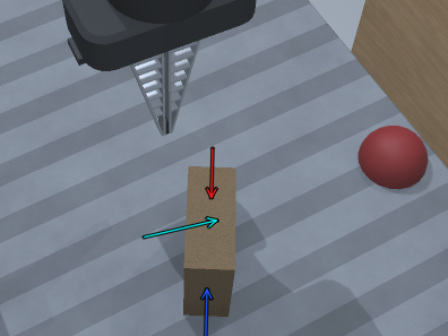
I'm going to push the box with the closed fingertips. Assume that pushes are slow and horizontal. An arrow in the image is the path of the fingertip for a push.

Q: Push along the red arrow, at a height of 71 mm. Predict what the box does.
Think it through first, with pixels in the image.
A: The push goes from (212, 148) to (211, 197).
In the image, it goes mostly down.
The center of mass is at (209, 243). Projected to the push's height, it's at (210, 227).
The push's line passes through the center of mass.
Pushing down, through the center of mass, slides it with almost no turn.
Answer: It slides along with almost no turn.
